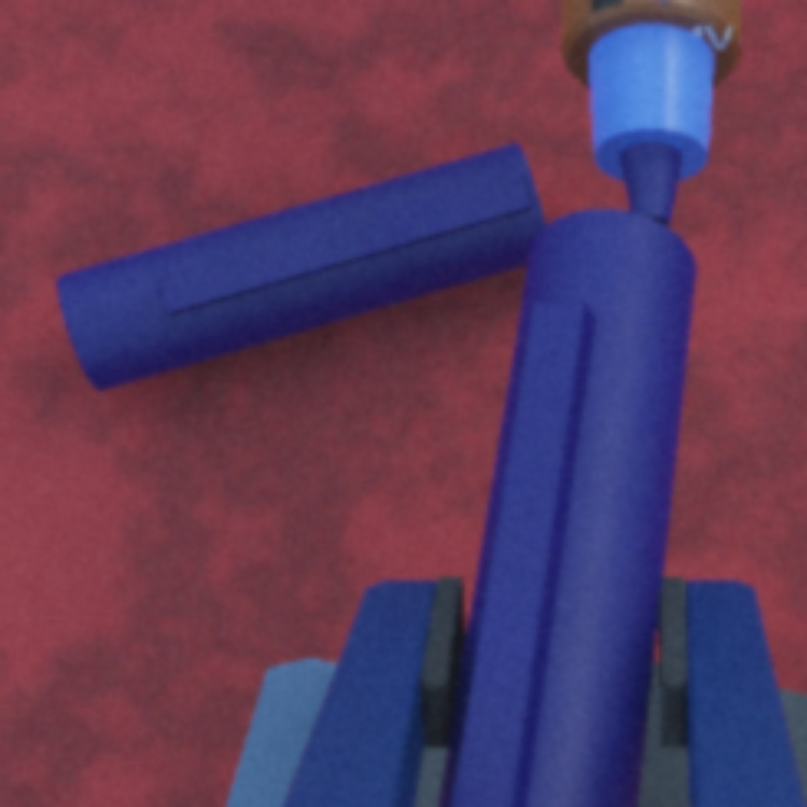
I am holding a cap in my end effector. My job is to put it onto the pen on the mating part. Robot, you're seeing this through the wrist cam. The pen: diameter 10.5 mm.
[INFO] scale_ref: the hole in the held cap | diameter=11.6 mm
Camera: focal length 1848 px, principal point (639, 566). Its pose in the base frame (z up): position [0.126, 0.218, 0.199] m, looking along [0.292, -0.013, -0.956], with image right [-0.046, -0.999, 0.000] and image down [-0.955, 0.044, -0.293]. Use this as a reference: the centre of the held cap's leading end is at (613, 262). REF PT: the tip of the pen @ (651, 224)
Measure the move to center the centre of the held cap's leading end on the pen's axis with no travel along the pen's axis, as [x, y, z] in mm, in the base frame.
[-0.1, -3.1, 0.5]
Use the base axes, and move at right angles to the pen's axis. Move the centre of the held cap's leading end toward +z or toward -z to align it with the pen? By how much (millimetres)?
0.5 mm +z
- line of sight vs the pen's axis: 62.5°
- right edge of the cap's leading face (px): (696, 269)
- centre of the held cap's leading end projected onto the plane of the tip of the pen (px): (613, 227)
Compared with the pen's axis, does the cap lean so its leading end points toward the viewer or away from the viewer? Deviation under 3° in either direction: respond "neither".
away
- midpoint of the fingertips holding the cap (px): (562, 607)
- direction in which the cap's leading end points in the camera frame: [0.10, -0.86, 0.50]
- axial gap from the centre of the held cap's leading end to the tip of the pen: 3.2 mm
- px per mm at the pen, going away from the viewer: 5.7
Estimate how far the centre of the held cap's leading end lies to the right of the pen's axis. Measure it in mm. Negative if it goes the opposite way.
-3.1
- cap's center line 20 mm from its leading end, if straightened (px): (612, 493)
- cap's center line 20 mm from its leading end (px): (585, 466)
